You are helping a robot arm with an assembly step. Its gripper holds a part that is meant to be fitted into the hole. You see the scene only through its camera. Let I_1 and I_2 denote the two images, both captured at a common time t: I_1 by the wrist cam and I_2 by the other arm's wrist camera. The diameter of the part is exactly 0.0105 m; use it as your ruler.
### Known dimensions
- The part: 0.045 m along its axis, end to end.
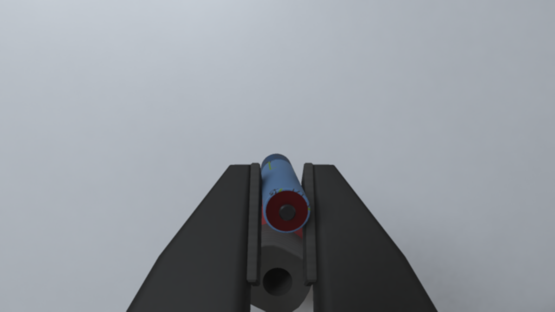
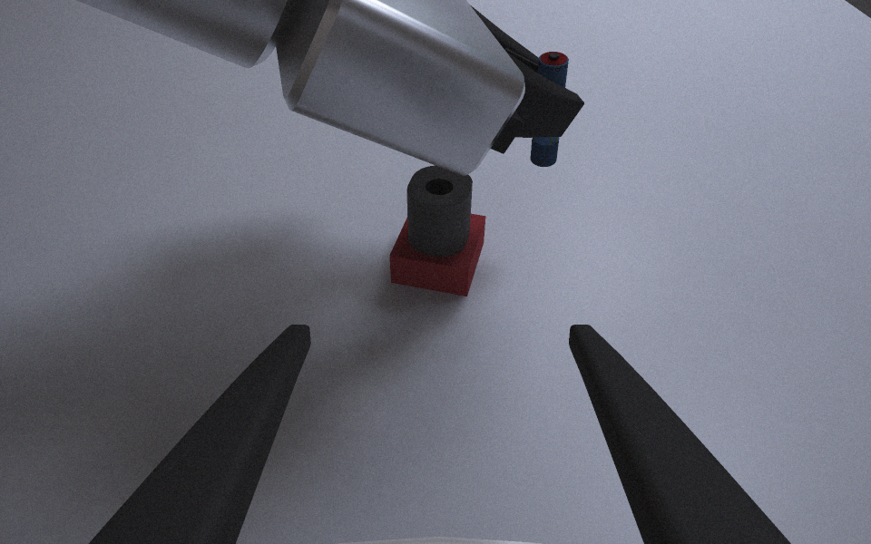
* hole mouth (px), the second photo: (439, 186)

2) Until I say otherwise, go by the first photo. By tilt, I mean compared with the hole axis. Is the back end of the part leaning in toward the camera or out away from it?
away

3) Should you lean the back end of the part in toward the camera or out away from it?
toward

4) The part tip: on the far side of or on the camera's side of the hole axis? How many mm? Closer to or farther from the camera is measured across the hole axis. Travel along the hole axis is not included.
camera's side, 43.2 mm
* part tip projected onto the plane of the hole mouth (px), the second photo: (541, 171)
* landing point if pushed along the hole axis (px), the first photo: (276, 166)
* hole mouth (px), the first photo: (277, 281)
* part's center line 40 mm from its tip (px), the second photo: (552, 68)
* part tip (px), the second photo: (543, 159)
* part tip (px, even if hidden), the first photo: (276, 168)
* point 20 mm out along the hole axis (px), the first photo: (277, 311)

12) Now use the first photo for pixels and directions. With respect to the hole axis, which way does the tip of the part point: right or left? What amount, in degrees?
left, 3 deg

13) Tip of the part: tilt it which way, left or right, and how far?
3° to the right

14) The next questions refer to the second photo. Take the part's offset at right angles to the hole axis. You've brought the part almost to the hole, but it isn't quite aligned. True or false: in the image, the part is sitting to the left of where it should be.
False

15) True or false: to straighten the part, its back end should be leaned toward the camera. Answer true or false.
false

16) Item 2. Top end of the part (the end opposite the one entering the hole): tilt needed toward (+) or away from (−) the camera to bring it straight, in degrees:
-4°
